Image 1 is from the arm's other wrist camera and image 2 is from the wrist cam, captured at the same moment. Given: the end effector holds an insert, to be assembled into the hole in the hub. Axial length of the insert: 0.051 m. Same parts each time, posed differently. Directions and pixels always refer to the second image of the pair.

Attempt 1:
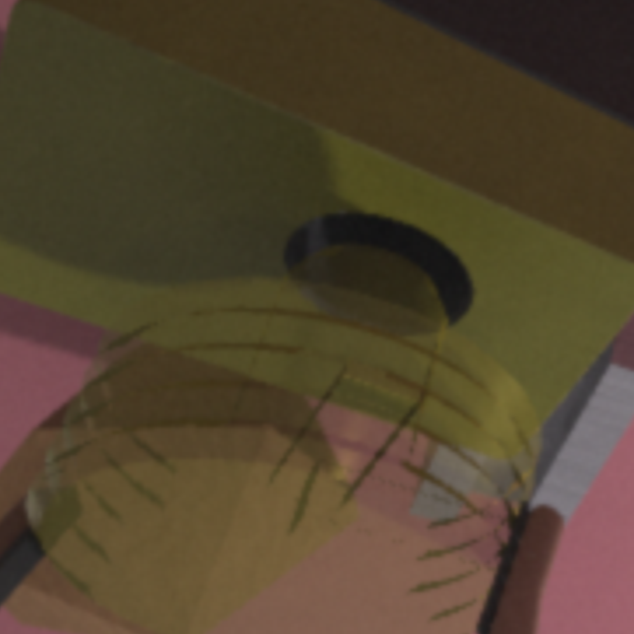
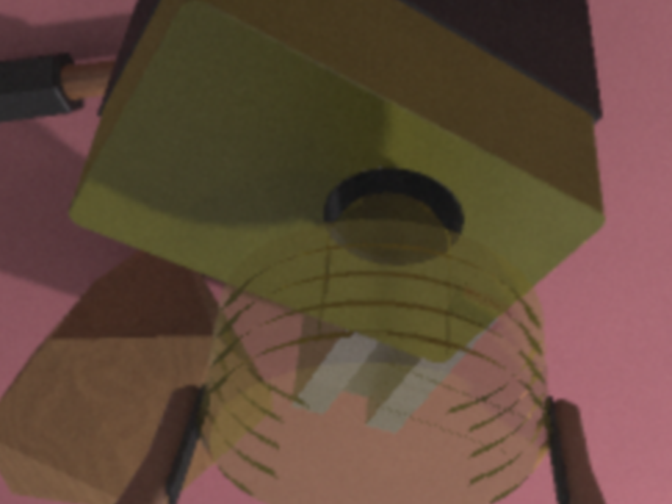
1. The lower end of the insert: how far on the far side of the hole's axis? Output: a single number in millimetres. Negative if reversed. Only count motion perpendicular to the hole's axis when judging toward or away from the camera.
-0.4

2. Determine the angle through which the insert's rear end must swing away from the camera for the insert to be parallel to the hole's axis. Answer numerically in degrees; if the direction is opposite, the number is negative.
-1
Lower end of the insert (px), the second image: (390,227)
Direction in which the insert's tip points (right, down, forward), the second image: [-0.04, -0.79, 0.61]
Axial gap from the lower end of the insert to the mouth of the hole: 2.6 mm

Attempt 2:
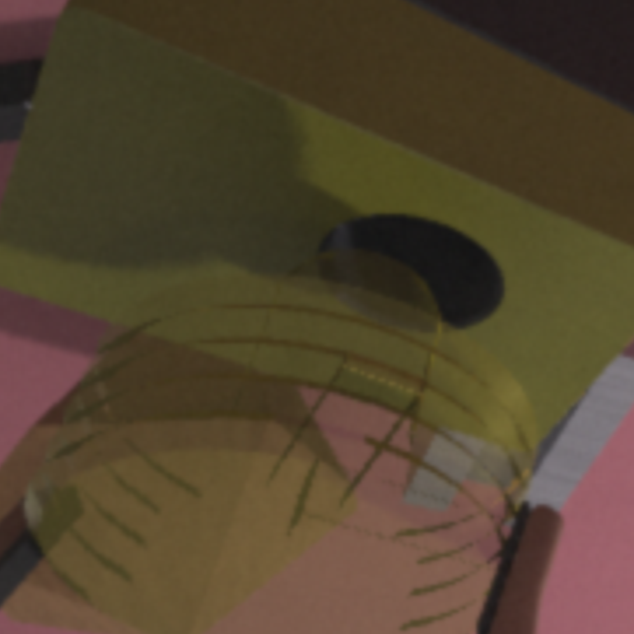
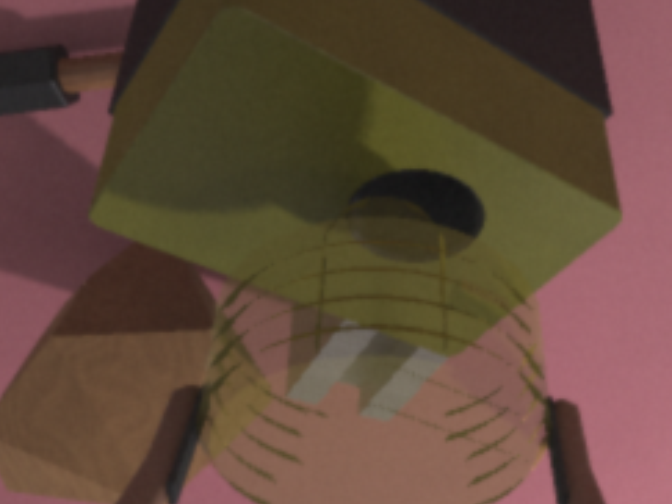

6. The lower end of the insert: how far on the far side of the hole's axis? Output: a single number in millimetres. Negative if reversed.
-0.2

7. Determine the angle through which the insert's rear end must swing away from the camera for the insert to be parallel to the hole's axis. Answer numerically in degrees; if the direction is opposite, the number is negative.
3
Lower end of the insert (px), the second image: (384,231)
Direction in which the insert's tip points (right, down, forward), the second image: [-0.07, -0.77, 0.63]
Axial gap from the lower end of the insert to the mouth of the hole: 3.8 mm

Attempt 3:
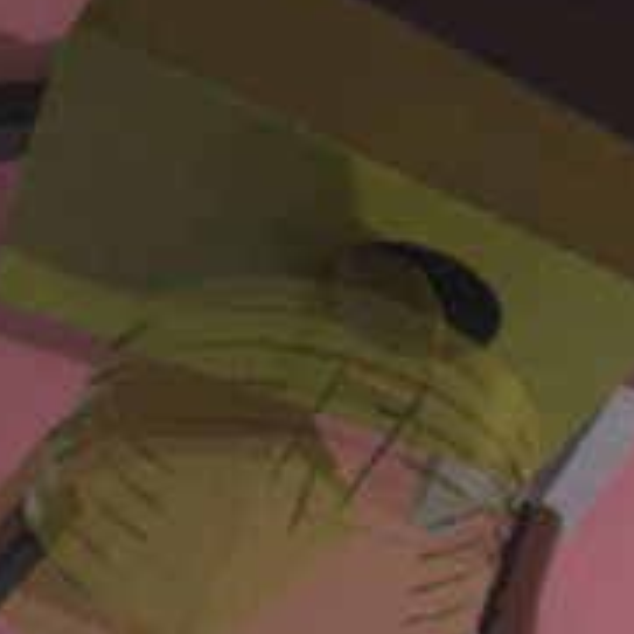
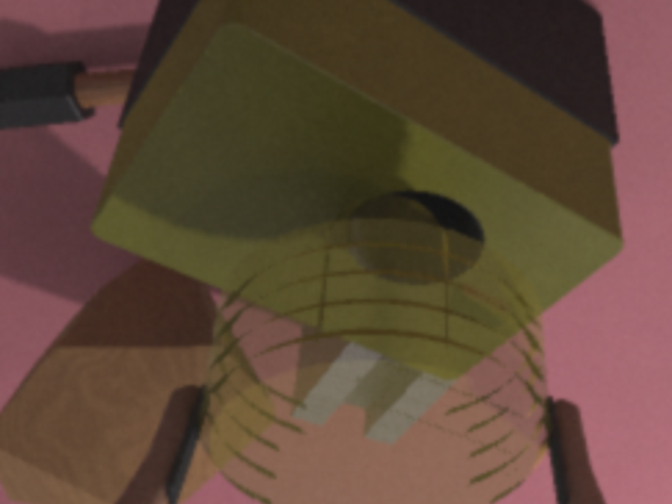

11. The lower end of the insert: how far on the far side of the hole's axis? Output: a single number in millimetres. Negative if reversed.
-3.1

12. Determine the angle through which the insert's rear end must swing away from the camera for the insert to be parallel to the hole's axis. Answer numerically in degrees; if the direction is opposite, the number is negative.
0
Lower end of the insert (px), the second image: (387,228)
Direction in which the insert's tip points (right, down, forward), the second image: [-0.06, -0.79, 0.61]
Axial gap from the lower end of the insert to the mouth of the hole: 0.3 mm

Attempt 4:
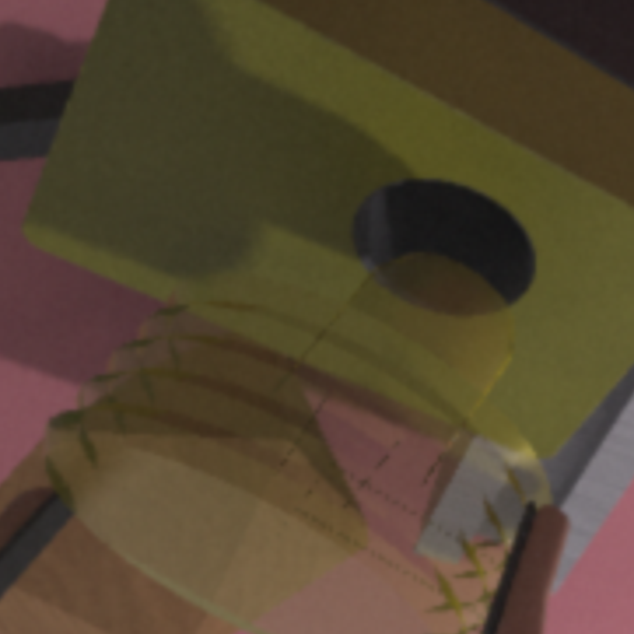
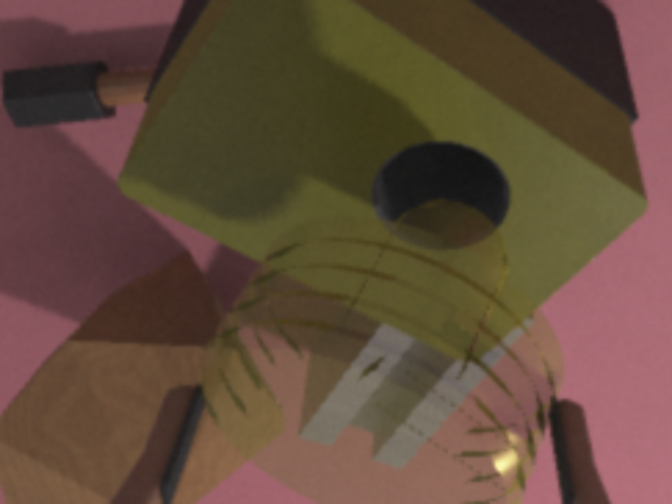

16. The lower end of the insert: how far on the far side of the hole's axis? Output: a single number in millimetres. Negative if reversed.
1.9

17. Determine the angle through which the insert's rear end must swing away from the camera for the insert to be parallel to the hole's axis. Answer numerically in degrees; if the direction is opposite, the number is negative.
-8
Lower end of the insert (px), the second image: (457,236)
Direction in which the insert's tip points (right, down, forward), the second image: [0.30, -0.75, 0.59]
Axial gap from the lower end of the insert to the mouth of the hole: 9.4 mm

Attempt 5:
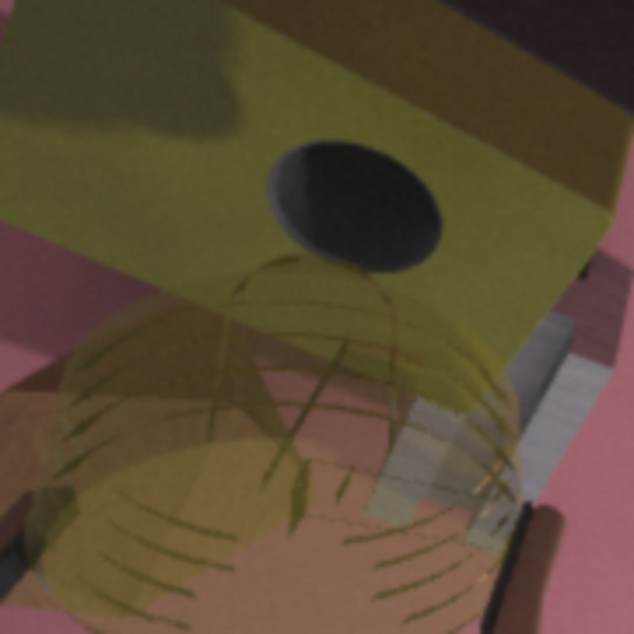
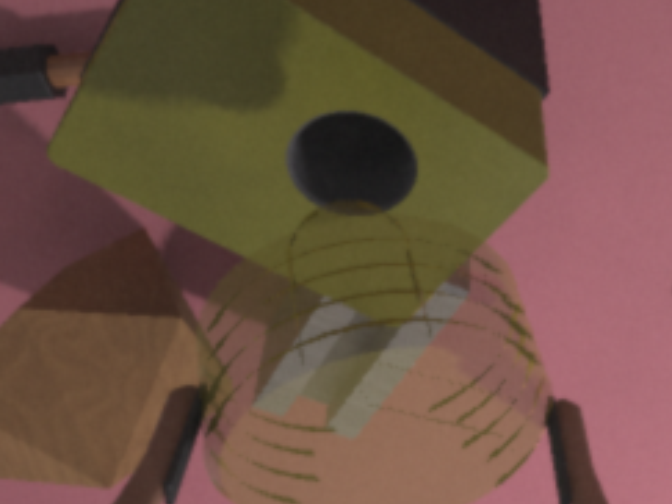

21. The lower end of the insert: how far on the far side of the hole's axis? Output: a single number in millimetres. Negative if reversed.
-0.2

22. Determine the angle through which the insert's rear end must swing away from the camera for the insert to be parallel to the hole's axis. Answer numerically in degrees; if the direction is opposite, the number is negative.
-2
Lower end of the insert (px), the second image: (344,236)
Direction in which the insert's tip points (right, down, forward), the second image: [-0.26, -0.75, 0.62]
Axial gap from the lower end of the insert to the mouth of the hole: 23.2 mm
